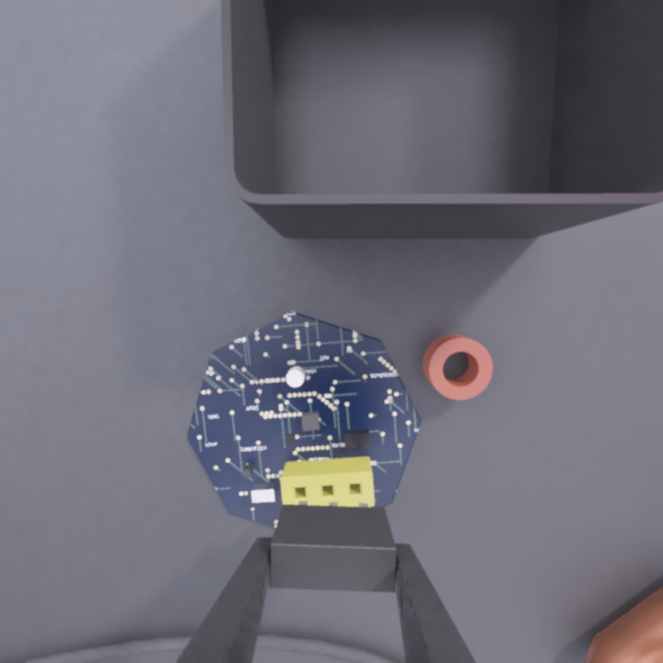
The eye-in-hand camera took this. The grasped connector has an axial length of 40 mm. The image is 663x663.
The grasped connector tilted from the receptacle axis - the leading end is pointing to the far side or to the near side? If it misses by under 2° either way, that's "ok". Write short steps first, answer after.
Leading end at (333, 506)
30 mm back along its center line: (332, 548)
If it were straight, that would be at (331, 559)
The difference has a component of 10.1 px to the near side
At about 2.9 px/mm, that's 10.1 / 2.9 = 3.5 mm
Its rear end leans asin(3.5 / 30) = 7° that way, so its leading end points to the far side
Answer: Far side
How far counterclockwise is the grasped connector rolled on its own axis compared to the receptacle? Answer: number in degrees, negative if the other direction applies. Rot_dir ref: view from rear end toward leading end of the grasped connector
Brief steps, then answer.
Across its leading end, its midline runs from (298, 505) to (367, 507)
Matched to the receptacle, that would run from (298, 509) to (367, 503)
So it's rolled about 6° clockwise
Answer: -6
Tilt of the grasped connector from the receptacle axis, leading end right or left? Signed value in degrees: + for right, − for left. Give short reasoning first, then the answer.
Leading end at (333, 506)
30 mm back along its center line: (332, 548)
If it were straight, that would be at (331, 559)
The difference has a component of 1.2 px right
At about 3.12 px/mm, that's 1.2 / 3.12 = 0.4 mm
Its rear end leans asin(0.4 / 30) = 1° that way, so its leading end points left
Answer: -1
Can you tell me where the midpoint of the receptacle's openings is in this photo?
(327, 491)
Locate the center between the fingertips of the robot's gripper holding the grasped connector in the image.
(333, 545)
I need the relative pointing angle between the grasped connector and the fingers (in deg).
7
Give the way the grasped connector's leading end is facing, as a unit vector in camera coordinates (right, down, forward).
[0.01, 0.01, 1.00]
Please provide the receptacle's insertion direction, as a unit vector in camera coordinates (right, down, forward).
[0.03, -0.10, 0.99]
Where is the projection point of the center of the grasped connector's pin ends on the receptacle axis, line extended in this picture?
(326, 508)
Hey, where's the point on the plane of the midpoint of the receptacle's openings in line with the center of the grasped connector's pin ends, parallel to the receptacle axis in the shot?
(333, 489)
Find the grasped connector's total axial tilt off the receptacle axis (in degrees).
7
